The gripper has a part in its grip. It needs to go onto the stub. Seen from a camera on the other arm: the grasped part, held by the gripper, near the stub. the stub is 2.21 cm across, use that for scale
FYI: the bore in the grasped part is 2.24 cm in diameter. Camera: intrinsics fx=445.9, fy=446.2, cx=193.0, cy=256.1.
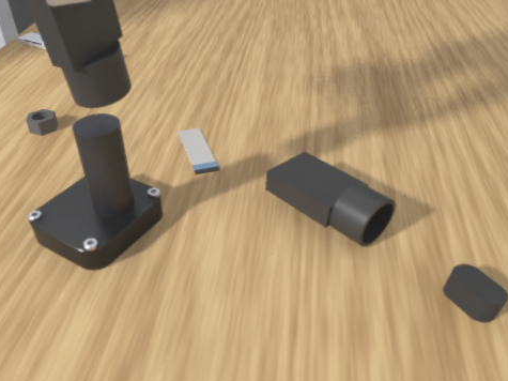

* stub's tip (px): (96, 124)
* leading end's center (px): (102, 91)
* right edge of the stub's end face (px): (119, 120)
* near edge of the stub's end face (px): (98, 136)
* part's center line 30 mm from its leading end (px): (79, 21)
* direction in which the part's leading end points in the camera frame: [0.16, 0.64, 0.75]
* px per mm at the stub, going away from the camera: 1.0
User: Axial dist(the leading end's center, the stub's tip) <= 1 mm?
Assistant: no
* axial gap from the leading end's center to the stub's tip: 14.7 mm
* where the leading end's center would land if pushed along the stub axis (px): (108, 122)
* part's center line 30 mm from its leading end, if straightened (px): (87, 18)
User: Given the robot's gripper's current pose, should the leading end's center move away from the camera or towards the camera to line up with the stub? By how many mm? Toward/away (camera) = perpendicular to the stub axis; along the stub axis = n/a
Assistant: 0.0 mm
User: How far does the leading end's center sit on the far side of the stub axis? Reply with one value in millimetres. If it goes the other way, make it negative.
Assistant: 0.0
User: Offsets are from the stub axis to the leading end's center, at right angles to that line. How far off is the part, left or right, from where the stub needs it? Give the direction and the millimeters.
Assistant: 5.9 mm right
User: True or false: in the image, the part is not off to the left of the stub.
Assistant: True
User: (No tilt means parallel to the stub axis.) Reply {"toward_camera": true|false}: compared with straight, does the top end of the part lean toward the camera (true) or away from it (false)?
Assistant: {"toward_camera": true}
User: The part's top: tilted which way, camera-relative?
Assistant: Toward the camera.
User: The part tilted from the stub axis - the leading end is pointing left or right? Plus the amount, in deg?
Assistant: right, 7°
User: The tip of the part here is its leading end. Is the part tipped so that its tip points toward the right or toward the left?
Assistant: Its tip points toward the right.
